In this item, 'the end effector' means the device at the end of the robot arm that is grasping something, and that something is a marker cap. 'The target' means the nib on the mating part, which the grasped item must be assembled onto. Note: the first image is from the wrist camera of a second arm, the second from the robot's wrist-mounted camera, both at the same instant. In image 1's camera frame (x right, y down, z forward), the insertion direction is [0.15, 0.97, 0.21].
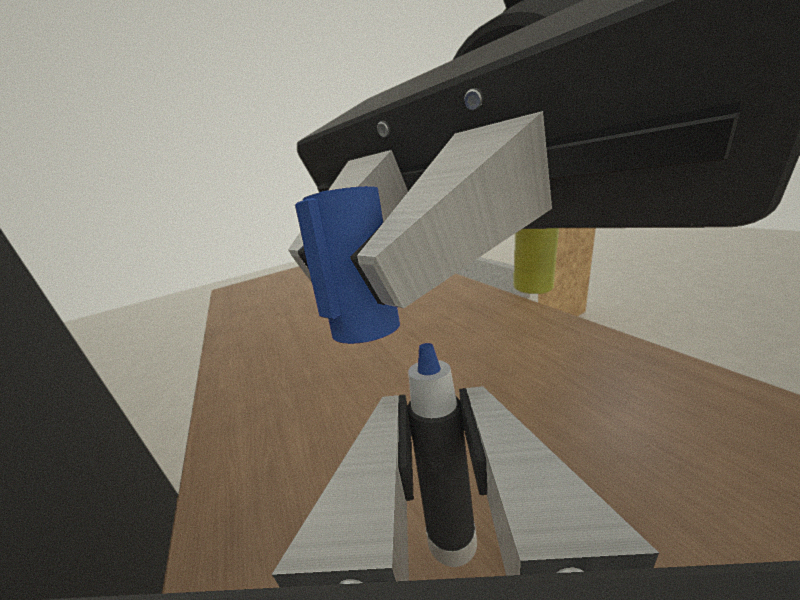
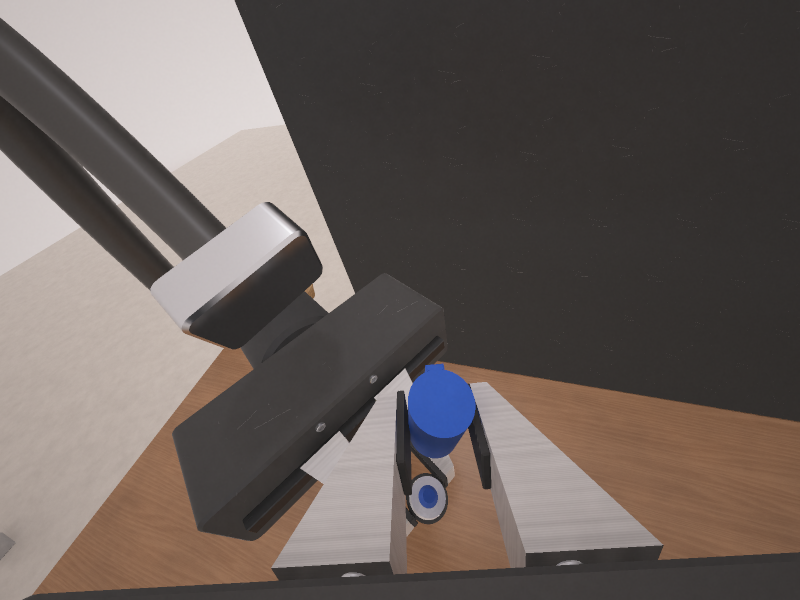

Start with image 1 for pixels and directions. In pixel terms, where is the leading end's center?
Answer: (366, 330)
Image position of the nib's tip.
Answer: (425, 345)
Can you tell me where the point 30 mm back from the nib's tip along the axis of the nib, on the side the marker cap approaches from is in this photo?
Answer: (413, 254)
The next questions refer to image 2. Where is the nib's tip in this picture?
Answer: (429, 495)
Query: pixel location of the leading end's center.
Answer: (433, 430)
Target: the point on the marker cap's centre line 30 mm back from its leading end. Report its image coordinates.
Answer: (439, 407)
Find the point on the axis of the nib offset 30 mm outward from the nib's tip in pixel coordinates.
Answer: (433, 491)
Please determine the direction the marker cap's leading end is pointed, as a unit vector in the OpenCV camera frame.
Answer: [0.04, 0.61, 0.79]
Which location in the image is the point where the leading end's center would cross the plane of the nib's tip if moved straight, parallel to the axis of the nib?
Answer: (431, 436)
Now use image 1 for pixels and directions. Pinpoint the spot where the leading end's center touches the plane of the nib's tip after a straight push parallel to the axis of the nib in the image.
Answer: (373, 370)
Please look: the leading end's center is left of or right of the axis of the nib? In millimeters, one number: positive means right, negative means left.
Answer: -17
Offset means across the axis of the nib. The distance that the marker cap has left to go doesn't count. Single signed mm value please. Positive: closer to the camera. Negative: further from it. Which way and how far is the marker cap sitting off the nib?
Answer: 11
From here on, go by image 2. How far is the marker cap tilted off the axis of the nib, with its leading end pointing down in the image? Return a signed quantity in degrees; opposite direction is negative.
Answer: 0
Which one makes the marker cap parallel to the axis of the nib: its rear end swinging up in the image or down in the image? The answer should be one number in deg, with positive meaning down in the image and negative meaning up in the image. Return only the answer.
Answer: 0
